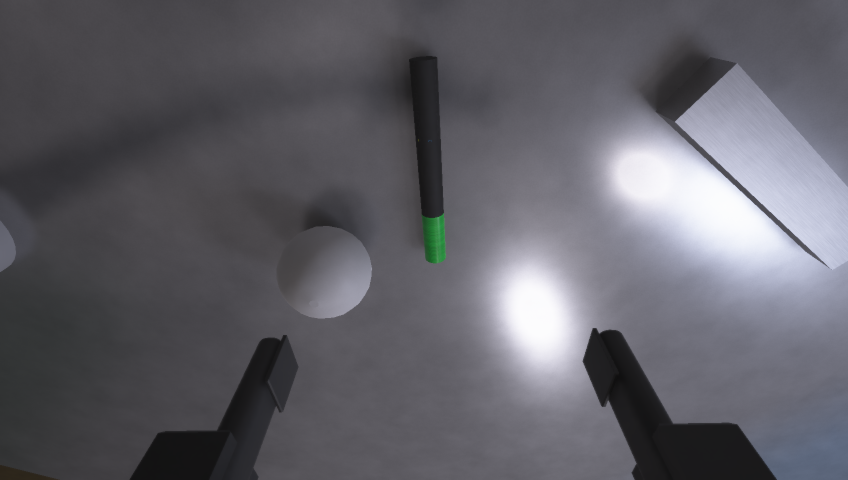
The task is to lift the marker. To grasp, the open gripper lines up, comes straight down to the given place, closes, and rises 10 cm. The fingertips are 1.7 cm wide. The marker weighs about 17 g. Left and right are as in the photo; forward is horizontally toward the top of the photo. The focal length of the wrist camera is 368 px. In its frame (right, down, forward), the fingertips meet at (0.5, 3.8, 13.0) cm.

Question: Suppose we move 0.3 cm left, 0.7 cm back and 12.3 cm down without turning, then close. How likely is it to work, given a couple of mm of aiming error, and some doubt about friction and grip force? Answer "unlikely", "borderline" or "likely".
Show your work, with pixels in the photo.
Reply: Open fingertips: (348, 204) and (510, 198)
Their height above the table: 2.8 cm
Way in: clear.
Between the pads: nothing. They close 1.2 cm short of it.
Answer: unlikely
